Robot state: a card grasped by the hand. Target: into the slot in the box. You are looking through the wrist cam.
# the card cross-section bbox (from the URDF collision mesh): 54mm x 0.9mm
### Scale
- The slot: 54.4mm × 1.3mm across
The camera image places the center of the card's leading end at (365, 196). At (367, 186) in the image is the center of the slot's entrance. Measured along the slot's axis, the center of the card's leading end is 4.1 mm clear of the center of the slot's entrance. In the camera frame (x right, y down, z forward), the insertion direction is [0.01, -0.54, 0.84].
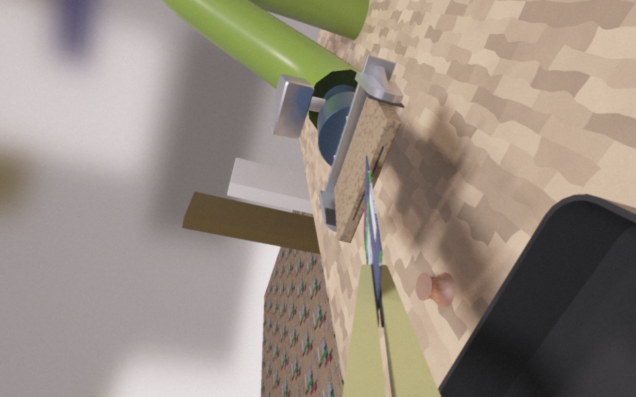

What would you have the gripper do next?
Swing the card's rear end 2° right and 3° away from the camera, pivoting on its tip. Roll it 18° clockwise, as seen from its rear end. Shift the card 3 mm right and 4 mm towards the camera. Then guide it straight in.

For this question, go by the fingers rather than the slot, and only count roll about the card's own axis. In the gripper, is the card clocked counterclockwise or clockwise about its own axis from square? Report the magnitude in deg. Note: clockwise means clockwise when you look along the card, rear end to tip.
0°

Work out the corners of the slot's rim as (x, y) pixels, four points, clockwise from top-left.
(381, 147), (384, 148), (354, 219), (352, 219)

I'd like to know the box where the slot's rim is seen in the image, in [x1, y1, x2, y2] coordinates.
[352, 147, 384, 219]

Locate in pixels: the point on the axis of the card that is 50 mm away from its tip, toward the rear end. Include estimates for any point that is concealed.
(371, 248)

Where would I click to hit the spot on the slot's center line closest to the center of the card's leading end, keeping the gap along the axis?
(368, 189)

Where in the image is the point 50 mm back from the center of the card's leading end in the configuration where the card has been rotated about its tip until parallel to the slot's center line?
(376, 251)

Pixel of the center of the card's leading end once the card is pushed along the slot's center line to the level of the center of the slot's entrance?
(364, 192)

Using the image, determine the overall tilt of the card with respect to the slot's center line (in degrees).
4°
